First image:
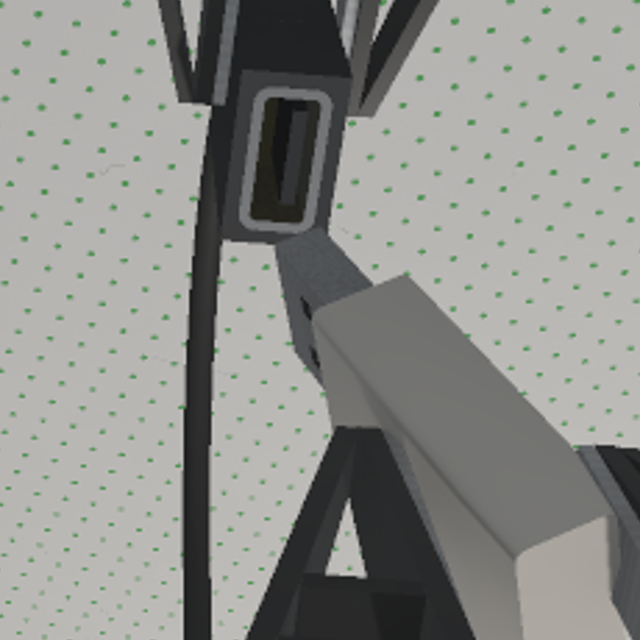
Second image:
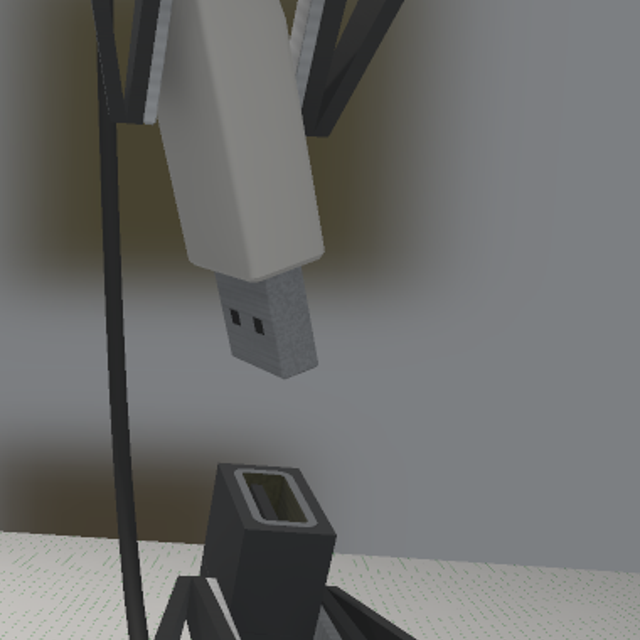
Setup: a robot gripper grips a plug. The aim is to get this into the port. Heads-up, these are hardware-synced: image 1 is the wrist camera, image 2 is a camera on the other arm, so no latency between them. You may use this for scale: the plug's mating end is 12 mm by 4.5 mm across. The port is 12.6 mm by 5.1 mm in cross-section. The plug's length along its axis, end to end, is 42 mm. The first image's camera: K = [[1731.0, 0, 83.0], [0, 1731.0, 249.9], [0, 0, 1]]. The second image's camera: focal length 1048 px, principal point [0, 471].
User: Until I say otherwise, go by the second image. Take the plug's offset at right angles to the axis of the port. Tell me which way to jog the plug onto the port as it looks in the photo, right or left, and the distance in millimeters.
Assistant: Right, 2.8 millimeters
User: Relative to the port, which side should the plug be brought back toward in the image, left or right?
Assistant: Right
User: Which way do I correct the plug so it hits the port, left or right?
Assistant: right
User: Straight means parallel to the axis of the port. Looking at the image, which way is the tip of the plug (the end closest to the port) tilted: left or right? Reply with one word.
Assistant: right
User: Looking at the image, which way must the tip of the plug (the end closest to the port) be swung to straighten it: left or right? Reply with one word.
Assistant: left
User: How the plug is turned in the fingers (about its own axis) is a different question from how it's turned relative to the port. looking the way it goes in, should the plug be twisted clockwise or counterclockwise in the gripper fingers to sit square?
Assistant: clockwise
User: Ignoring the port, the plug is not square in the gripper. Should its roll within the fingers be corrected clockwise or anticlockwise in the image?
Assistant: Clockwise
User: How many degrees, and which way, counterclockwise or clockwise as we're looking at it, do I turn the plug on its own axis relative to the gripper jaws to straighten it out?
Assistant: 18 degrees clockwise
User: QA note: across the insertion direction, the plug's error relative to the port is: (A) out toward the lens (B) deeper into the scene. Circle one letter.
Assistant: B
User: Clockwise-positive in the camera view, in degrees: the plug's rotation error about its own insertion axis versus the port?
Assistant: -18°
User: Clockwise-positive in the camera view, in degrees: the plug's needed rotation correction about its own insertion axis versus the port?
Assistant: 18°
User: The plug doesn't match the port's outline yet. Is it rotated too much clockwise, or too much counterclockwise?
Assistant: It's rotated too much counterclockwise.
